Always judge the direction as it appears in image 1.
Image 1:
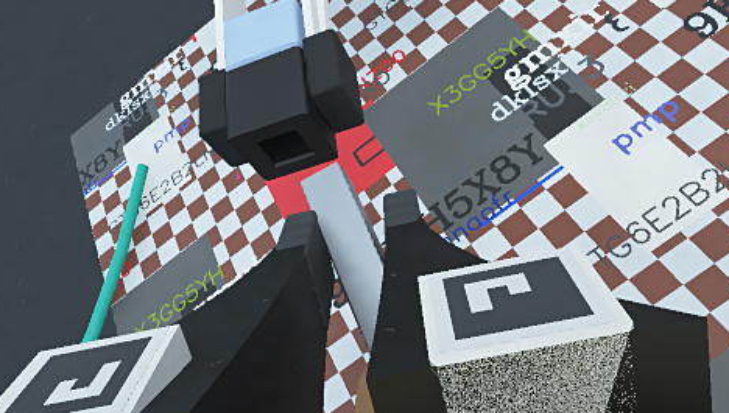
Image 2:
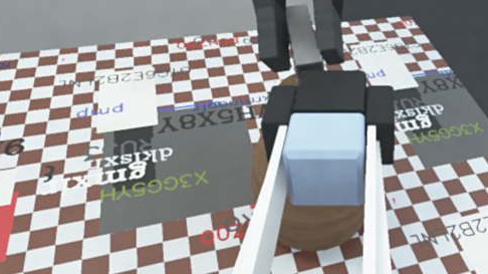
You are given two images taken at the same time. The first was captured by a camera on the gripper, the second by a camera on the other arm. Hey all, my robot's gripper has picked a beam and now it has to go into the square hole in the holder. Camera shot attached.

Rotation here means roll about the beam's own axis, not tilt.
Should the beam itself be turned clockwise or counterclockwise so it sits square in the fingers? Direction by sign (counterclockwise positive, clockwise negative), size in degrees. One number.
-8.6
